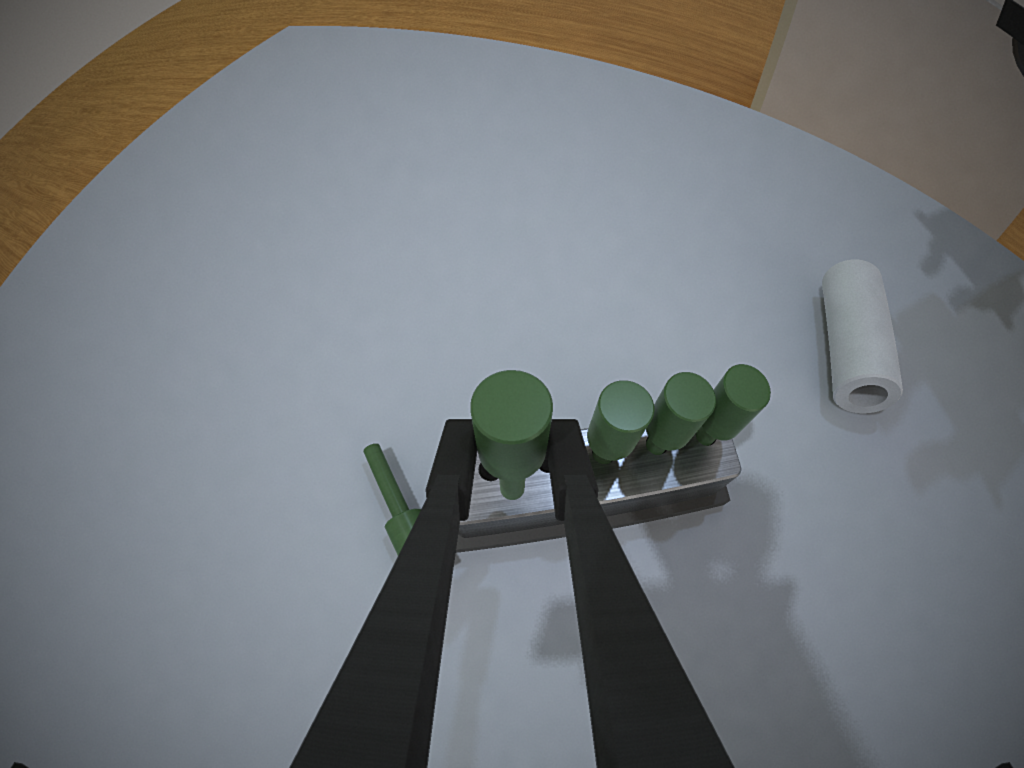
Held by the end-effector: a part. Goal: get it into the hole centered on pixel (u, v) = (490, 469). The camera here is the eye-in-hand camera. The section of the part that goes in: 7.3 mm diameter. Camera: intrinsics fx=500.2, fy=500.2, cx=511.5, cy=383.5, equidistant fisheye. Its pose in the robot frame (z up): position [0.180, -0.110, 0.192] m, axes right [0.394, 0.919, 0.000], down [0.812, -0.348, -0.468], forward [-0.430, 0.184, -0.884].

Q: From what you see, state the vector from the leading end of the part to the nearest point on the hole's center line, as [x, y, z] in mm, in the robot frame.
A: [-13.6, -2.1, 0.0]
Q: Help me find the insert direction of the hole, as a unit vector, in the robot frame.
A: [0.00, 0.00, -1.00]
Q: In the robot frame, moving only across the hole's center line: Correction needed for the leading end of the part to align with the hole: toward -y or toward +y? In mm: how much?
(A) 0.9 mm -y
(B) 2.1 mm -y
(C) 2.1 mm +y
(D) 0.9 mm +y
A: B
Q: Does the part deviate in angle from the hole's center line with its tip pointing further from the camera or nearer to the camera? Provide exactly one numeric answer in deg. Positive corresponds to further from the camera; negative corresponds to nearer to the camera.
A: -1
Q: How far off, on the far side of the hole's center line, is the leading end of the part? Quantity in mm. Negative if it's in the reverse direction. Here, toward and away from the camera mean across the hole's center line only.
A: -12.2
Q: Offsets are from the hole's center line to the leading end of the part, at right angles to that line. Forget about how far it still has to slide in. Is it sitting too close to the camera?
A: Yes
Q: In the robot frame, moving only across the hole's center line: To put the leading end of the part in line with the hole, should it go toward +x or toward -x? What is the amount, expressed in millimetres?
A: -x, 13.6 mm
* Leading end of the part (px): [512, 488]
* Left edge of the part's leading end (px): [500, 489]
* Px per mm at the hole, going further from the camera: 2.8
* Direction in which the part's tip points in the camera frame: [0.00, 0.48, 0.88]
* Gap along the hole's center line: 17.6 mm
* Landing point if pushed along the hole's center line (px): [512, 503]
